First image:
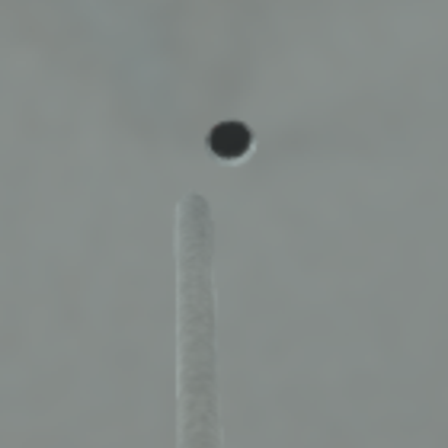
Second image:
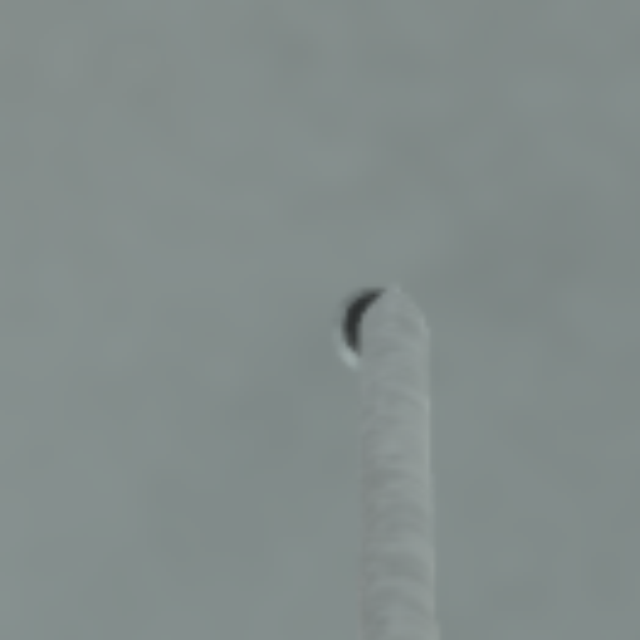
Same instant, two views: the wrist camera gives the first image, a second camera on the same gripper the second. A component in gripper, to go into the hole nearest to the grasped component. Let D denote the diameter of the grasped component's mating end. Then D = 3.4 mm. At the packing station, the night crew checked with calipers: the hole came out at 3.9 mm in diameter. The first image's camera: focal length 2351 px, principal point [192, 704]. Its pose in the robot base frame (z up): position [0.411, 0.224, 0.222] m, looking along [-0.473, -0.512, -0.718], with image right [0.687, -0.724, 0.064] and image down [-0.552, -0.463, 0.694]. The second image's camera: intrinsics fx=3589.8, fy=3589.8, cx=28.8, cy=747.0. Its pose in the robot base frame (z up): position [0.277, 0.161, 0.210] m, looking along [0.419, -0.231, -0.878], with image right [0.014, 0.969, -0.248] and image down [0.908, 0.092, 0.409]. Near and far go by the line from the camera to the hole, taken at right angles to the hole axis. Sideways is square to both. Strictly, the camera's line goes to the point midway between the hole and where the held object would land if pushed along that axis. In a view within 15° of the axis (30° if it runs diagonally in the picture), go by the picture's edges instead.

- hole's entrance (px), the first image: [230, 143]
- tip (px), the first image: [192, 192]
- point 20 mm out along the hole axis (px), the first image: [247, 262]
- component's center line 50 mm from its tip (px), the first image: [199, 436]
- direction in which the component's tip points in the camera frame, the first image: [-0.01, -0.55, 0.84]
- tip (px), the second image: [392, 289]
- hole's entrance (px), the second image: [377, 331]
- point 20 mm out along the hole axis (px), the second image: [310, 457]
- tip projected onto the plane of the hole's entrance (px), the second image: [407, 259]
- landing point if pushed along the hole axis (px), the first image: [189, 162]
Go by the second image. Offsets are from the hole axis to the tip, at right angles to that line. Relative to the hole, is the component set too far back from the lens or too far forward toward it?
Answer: Too far forward toward the lens, 4.4 mm.
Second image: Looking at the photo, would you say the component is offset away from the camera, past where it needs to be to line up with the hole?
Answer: No
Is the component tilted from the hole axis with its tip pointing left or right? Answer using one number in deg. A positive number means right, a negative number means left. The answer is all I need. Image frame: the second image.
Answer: -11
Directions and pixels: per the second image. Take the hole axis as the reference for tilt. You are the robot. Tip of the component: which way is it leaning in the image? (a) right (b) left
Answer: b
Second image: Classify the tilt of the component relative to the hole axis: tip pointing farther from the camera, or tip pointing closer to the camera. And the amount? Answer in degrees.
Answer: closer, 1 degree
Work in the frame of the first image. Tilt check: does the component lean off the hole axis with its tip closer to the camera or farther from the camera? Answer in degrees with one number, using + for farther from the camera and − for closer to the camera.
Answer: +11
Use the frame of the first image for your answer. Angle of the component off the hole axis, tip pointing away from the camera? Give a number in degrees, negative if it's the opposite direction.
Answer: +11
